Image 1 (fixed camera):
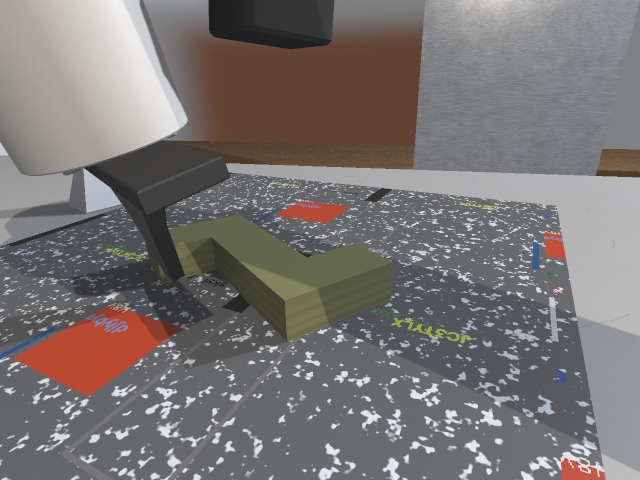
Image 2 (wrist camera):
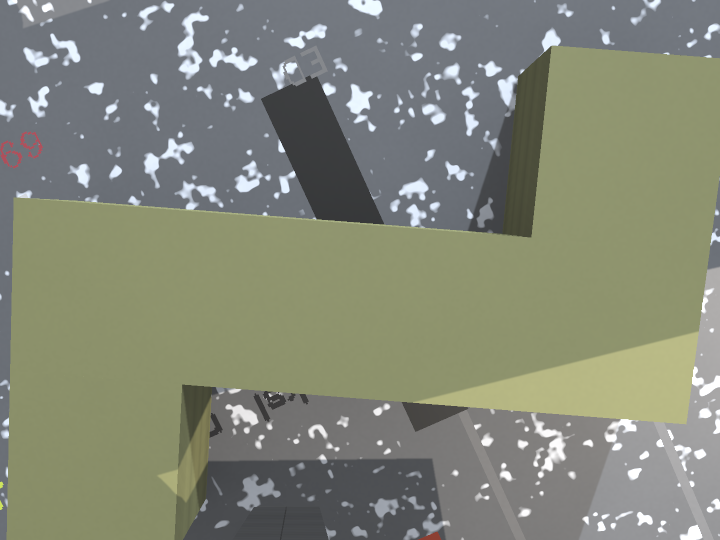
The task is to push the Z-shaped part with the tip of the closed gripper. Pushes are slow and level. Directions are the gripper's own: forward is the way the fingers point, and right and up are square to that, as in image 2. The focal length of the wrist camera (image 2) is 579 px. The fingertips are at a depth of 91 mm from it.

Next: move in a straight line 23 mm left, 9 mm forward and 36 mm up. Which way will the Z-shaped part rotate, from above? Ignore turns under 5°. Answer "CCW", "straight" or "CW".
CW
